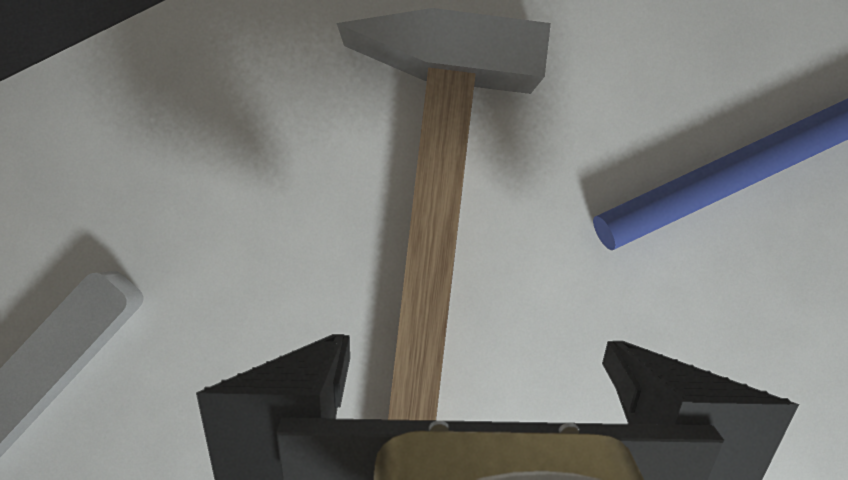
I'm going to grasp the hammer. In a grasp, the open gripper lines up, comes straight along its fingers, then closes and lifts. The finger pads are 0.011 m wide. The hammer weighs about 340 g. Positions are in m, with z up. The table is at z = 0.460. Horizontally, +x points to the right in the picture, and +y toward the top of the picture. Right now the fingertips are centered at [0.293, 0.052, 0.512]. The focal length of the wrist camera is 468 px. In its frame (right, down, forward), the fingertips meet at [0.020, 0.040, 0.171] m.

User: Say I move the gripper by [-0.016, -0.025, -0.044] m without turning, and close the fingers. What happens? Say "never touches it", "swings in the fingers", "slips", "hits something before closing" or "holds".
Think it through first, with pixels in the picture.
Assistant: Open fingertips: [327, 379] and [530, 384]
Their height above the table: 0.008 m
Way in: clear.
The fingers overlap it by 0.013 m from their tips.
Width at the pads: 0.020 m
Once gripped, the pads press on it head-on.
Weight: about 340 g
Center of mass: [456, 79]
That's more twist than the pads can resist.
Answer: swings in the fingers
